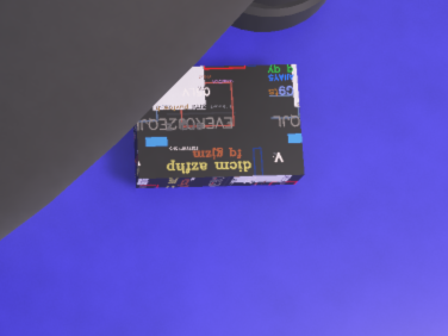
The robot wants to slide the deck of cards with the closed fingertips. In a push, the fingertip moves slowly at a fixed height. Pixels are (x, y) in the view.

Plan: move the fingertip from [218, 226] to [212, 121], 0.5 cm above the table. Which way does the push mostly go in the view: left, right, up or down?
up

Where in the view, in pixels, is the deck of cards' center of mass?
[215, 126]

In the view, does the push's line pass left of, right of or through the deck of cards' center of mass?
Through it

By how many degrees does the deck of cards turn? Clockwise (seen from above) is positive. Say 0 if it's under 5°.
0
